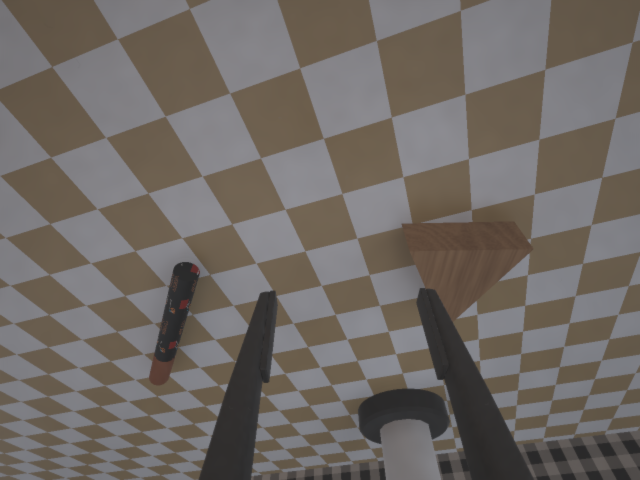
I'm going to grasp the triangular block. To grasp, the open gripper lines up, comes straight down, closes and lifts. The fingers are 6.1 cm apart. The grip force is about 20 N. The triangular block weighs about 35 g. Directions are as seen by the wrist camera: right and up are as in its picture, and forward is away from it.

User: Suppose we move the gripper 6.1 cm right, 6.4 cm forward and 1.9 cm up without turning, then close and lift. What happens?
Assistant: A finger hits the triangular block on the way in.
